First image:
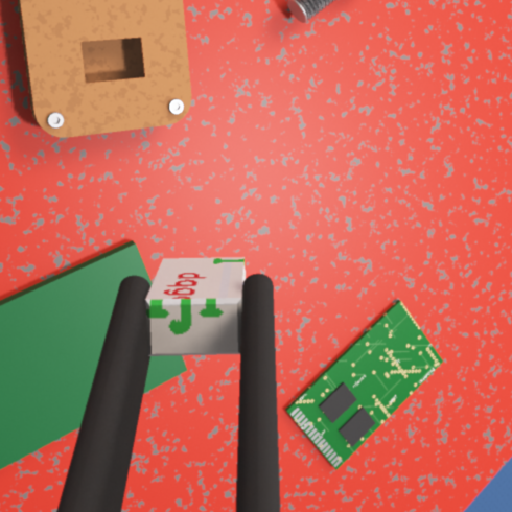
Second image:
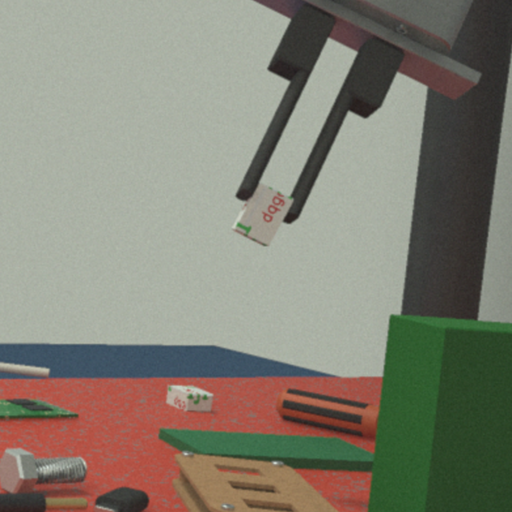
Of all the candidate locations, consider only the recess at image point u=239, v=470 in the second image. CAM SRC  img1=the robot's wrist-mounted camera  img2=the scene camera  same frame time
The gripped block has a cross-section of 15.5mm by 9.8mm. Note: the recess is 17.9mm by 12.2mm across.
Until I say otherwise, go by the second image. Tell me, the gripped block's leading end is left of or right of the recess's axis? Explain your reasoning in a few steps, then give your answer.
Leading end at [249, 238], recess at [239, 470]
Gap along the axis ≈ 89.5 mm
Pushed straight in, it lands at [226, 447]
Its miss has a component of 14.9 px left
Scale that way ≈ 2.55 px/mm
Offset = 14.9 / 2.55 = 5.8 mm
Final answer: left
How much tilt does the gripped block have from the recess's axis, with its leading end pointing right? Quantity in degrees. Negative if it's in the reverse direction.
-21
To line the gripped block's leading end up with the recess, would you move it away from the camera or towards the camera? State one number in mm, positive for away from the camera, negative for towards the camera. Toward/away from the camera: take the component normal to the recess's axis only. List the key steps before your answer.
Leading end at [249, 238], recess at [239, 470]
Gap along the axis ≈ 89.5 mm
Pushed straight in, it lands at [226, 447]
Its miss has a component of 20.4 px away from the camera
Scale that way ≈ 0.5 px/mm
Offset = 20.4 / 0.5 = 40.8 mm
Final answer: -40.8
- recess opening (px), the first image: [113, 59]
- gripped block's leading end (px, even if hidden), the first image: [204, 281]
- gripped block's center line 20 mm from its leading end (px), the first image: [195, 322]
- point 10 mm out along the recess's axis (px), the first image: [120, 60]
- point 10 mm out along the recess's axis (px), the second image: [241, 445]
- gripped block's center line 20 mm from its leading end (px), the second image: [271, 196]
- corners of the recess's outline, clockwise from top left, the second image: [213, 464], [258, 469], [265, 476], [219, 471]
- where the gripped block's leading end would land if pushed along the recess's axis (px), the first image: [117, 197]
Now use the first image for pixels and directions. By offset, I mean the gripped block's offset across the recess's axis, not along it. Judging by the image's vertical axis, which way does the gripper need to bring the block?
Up
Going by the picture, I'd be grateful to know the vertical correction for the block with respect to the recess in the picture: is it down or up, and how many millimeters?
Up, 41.6 mm
